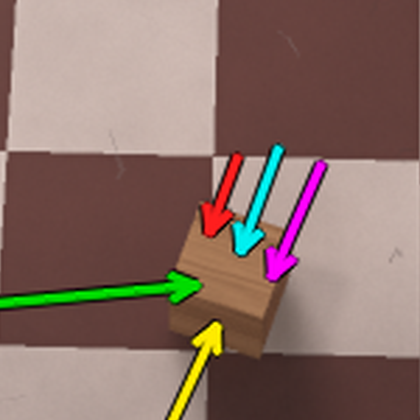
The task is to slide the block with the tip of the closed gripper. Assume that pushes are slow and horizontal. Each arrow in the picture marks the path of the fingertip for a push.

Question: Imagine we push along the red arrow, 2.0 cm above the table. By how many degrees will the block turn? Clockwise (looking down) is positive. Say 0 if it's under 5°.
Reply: -30
